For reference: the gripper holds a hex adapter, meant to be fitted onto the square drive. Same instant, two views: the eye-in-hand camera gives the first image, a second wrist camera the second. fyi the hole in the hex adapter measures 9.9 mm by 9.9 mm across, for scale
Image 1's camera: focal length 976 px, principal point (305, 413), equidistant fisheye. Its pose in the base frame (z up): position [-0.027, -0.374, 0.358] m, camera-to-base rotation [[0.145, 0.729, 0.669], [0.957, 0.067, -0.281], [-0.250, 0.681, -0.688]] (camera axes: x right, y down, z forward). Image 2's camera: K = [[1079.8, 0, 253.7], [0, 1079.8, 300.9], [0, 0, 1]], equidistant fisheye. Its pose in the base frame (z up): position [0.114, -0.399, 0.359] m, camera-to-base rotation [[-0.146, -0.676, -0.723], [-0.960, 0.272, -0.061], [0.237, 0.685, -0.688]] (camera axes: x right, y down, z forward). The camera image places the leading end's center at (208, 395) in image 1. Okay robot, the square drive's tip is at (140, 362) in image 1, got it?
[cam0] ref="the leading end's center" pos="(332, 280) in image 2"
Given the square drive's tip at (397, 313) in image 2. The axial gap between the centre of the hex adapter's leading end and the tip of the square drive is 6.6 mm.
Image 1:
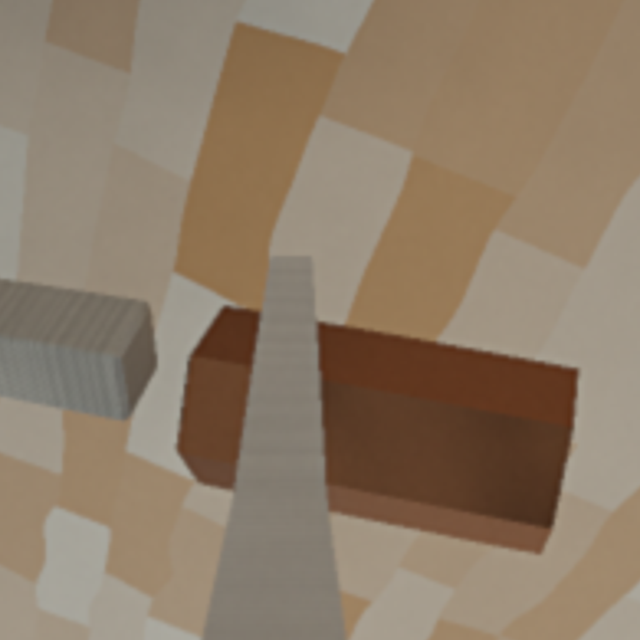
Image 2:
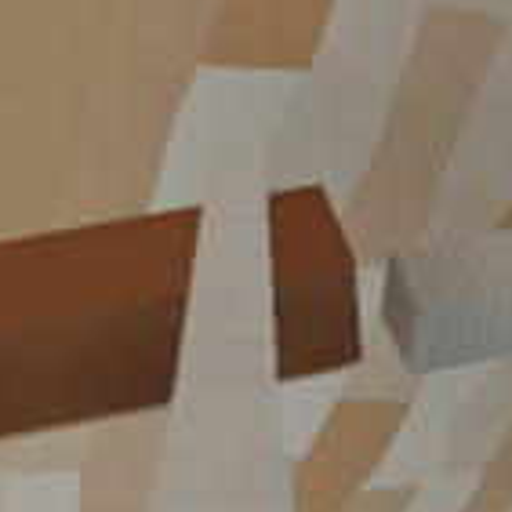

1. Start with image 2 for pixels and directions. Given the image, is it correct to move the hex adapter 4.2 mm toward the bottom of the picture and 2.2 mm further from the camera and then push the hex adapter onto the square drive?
Not yet. Roll the hex adapter 23 degrees clockwise, as seen from its rear end. Then make that move, and slide it straight on.
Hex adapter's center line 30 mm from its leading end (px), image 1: (487, 449)
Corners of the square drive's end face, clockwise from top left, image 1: (151, 307), (158, 365), (130, 416), (121, 358)
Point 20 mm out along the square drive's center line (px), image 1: (327, 396)
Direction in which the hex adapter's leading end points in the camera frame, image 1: [-0.96, -0.19, 0.20]
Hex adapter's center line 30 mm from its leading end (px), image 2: (21, 340)
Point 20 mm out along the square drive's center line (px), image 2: (200, 347)
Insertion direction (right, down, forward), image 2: [0.97, -0.16, 0.17]
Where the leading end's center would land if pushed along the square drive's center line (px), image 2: (396, 269)
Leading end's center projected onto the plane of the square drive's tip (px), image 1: (150, 384)
